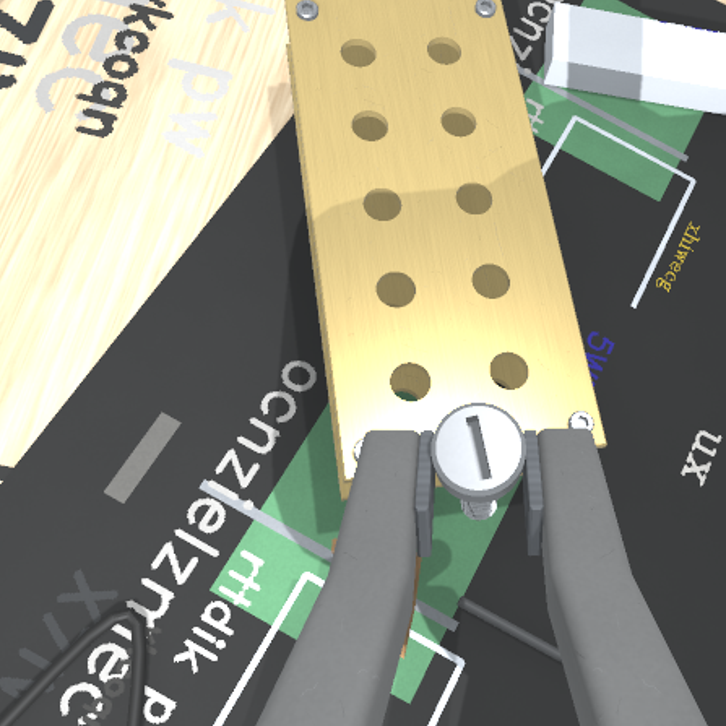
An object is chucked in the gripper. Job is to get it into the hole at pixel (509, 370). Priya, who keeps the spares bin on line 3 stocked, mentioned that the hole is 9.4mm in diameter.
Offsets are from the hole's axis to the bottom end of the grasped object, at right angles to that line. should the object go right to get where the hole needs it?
yes

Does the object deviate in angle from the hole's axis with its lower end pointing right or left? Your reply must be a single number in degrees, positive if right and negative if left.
10

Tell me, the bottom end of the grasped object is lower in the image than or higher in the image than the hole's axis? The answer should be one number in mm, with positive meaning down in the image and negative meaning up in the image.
31.2

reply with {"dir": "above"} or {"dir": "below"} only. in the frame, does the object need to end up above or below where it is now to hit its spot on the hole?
{"dir": "above"}

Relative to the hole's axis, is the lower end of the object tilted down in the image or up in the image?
up

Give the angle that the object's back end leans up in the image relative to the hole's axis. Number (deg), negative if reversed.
-3

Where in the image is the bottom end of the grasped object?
(479, 502)

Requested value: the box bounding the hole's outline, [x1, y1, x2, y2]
[489, 352, 528, 389]

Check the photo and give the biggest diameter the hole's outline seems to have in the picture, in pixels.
40 px

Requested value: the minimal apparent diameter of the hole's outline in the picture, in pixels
37 px

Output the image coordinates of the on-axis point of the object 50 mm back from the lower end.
(478, 453)

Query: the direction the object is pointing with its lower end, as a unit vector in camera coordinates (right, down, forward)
[0.00, 0.35, 0.94]

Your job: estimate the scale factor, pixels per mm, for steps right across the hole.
4.2

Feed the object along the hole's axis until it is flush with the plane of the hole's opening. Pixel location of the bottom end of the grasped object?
(478, 503)

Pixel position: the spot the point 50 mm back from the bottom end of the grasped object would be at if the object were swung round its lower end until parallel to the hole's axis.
(531, 439)
